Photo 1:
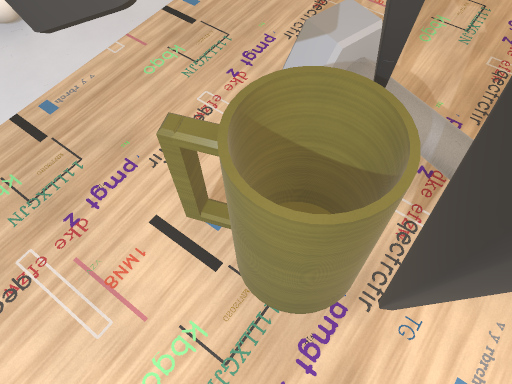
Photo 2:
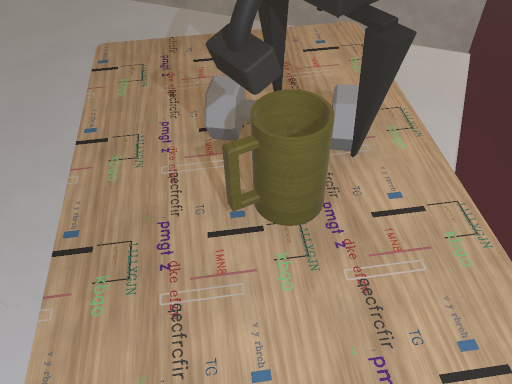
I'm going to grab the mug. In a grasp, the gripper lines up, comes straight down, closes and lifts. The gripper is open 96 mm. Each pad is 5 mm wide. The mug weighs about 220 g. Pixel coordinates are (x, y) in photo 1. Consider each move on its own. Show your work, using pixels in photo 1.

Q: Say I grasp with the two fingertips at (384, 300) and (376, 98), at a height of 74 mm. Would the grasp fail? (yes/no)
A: Way in: clear.
The fingers overlap it by 30 mm from their tips.
They meet a corner or a slope.
That's too steep for friction to hold.
Answer: yes

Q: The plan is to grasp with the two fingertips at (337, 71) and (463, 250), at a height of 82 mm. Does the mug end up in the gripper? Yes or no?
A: Way in: clear.
The fingers overlap it by 22 mm from their tips.
They meet a corner or a slope.
That's too steep for friction to hold.
Answer: No
